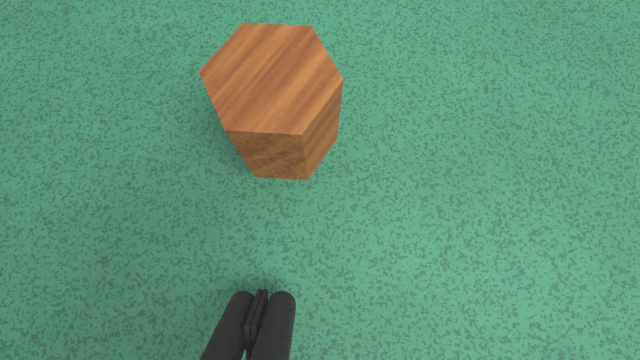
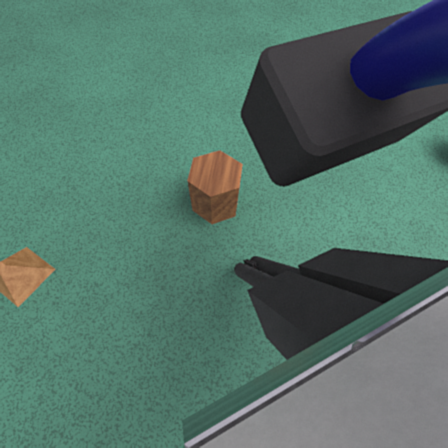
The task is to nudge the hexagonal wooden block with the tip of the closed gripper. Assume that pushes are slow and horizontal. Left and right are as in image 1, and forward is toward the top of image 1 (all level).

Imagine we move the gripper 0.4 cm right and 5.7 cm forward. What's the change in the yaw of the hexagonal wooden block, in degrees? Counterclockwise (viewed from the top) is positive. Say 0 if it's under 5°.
0

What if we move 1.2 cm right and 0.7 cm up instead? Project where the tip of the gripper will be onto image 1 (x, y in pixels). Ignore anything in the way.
(299, 305)

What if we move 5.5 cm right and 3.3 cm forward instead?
(430, 198)

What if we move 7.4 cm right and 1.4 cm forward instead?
(498, 256)

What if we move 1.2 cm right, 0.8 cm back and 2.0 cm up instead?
(297, 344)

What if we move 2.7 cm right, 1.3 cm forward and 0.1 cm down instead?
(351, 261)
